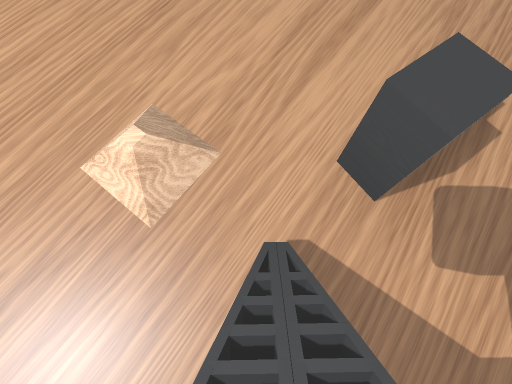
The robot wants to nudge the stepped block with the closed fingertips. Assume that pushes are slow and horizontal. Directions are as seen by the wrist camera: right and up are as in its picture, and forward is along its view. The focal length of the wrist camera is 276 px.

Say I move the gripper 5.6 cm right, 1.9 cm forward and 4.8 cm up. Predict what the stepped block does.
It slides along with almost no turn.

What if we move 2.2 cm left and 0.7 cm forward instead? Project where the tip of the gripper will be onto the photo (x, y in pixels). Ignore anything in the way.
[227, 251]

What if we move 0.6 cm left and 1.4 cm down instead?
[261, 286]

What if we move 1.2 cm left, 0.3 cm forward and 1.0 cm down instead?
[249, 274]

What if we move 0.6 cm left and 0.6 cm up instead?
[260, 241]
